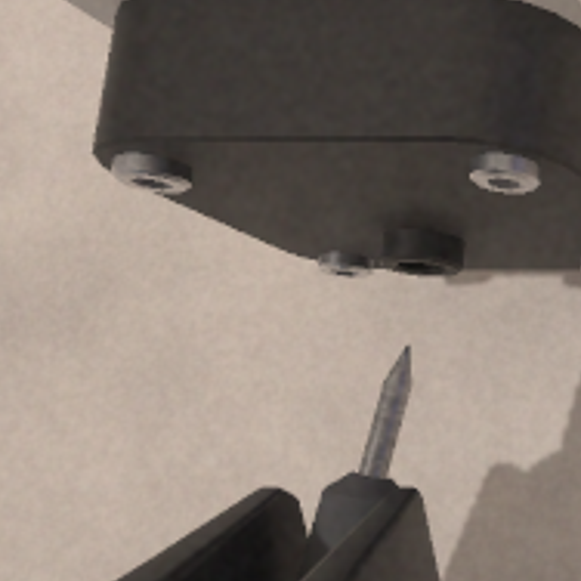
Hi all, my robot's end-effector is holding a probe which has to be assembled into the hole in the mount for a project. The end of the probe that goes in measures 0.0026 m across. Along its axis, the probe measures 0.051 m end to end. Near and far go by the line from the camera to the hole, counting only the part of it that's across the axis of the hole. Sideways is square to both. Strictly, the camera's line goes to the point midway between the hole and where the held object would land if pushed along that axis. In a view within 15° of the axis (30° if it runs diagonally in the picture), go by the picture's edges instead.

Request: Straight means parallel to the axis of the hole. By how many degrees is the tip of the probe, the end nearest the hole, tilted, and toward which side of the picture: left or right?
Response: 9° to the right

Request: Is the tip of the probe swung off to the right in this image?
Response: Yes.
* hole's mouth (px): (421, 268)
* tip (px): (408, 345)
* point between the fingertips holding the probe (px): (362, 552)
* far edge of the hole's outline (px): (421, 273)
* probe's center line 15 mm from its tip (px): (366, 495)
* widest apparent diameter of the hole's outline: 48 px
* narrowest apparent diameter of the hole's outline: 10 px
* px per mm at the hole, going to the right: 10.8
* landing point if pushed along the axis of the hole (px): (416, 265)
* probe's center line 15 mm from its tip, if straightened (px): (393, 498)
